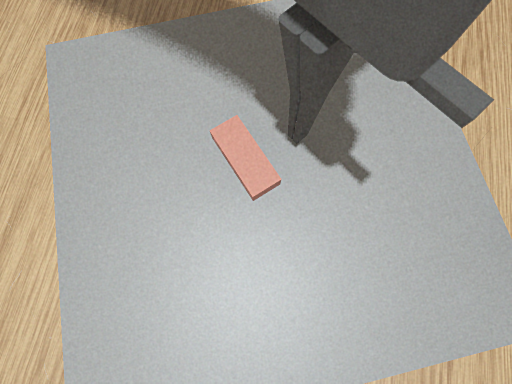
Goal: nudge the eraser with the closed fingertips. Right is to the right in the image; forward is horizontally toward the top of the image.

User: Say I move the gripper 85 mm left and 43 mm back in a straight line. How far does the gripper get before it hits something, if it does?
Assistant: About 21 mm
